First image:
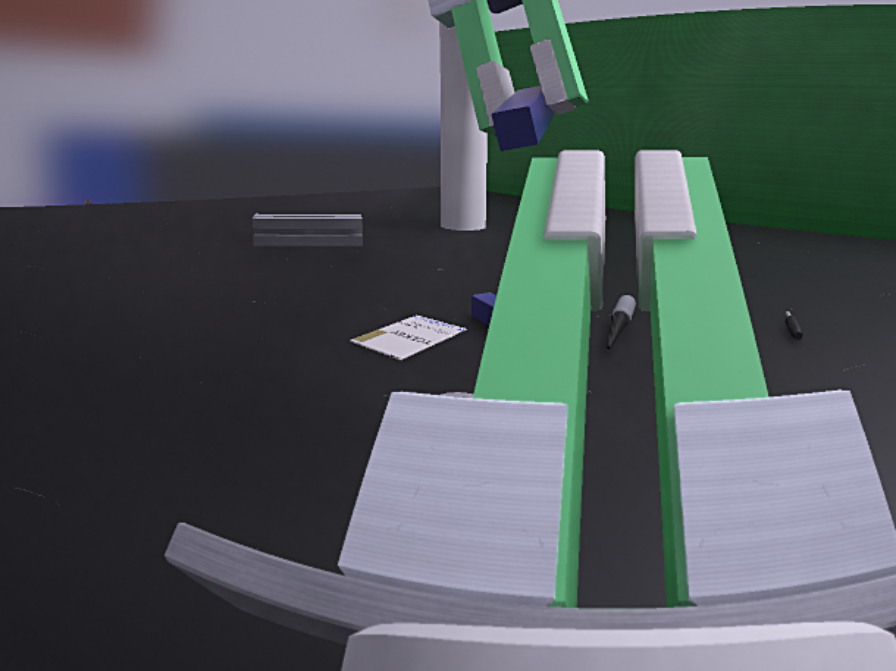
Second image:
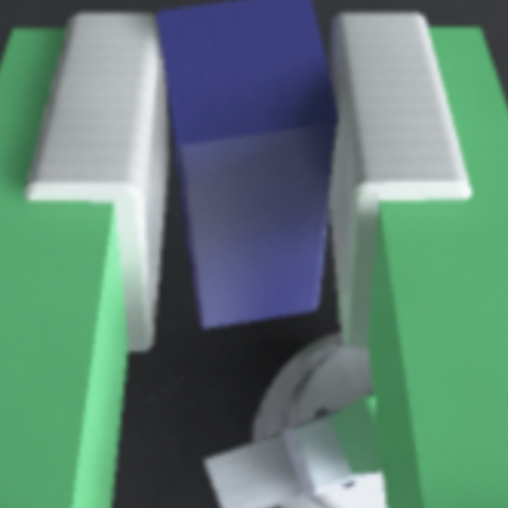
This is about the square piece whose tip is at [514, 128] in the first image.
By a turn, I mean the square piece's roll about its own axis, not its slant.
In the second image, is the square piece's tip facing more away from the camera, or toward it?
away

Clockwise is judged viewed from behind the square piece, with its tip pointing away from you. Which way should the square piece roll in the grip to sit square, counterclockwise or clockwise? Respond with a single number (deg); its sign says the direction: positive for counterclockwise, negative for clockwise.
-9

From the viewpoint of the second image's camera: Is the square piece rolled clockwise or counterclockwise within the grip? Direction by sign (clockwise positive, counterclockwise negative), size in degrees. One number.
-9

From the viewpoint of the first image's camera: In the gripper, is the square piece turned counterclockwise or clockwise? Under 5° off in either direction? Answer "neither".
clockwise
